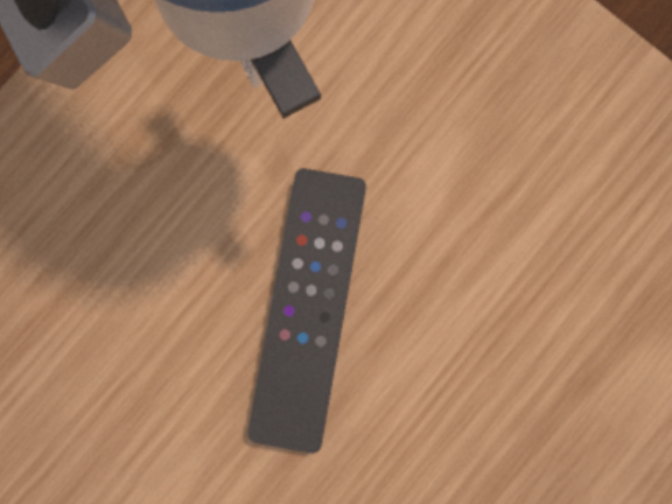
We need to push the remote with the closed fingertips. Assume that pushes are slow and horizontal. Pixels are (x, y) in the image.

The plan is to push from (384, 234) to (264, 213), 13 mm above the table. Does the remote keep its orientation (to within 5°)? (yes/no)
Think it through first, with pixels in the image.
In the image, it goes mostly left.
The center of mass is at (308, 308).
The push's line passes above the center of mass.
Pushing left, above the center of mass, turns it counterclockwise.
Answer: no
